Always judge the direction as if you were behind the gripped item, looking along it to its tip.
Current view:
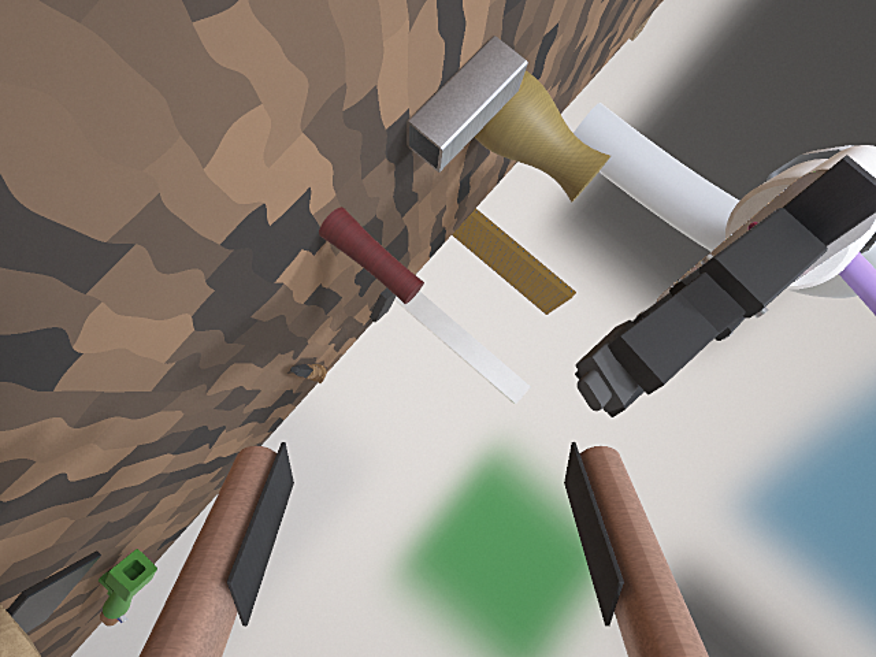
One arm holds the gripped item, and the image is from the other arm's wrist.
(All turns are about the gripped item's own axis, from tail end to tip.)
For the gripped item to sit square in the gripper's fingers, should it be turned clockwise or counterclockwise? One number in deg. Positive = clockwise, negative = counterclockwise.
13

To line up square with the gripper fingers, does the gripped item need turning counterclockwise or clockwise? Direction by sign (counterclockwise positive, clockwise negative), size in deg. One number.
-13
